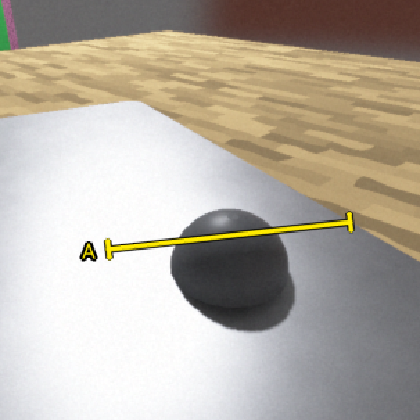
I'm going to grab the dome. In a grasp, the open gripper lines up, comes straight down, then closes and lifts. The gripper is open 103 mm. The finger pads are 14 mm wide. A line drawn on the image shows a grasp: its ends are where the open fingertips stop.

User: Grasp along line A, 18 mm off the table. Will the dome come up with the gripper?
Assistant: No.
